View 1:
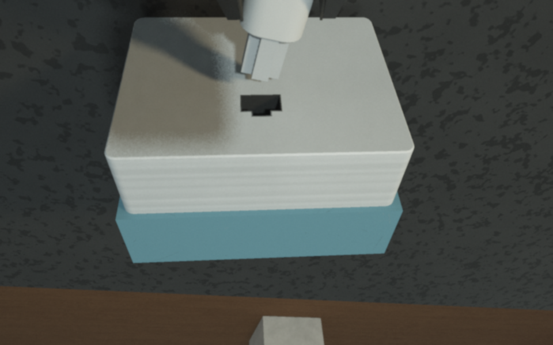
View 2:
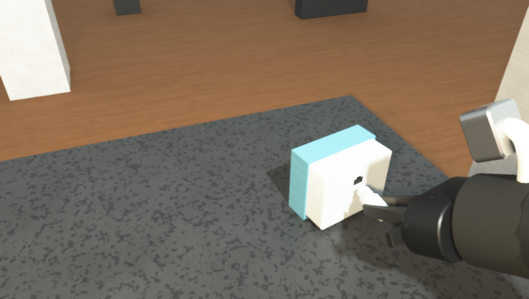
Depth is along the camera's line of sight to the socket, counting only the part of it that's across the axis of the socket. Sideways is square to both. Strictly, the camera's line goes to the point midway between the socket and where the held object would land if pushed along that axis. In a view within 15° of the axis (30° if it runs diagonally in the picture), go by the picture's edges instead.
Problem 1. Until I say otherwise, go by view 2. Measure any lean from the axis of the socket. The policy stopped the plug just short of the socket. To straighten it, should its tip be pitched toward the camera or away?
Its tip should be pitched toward the camera.

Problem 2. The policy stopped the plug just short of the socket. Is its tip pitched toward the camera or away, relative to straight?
Its tip is pitched away from the camera.

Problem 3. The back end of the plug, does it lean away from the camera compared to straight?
No

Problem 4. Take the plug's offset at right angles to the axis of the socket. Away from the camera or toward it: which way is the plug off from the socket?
away

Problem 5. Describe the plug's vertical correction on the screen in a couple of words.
Move it up

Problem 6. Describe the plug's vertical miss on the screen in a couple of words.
Too far down

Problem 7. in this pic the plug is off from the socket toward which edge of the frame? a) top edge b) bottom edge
b

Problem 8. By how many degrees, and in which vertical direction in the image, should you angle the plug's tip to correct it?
8° down

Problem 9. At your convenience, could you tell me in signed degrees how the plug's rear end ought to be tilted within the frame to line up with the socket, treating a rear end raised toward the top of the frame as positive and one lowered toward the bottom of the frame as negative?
+8°

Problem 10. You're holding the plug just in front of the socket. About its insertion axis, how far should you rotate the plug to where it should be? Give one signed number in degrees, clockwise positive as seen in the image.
-4°

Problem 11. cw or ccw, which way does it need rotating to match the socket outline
ccw
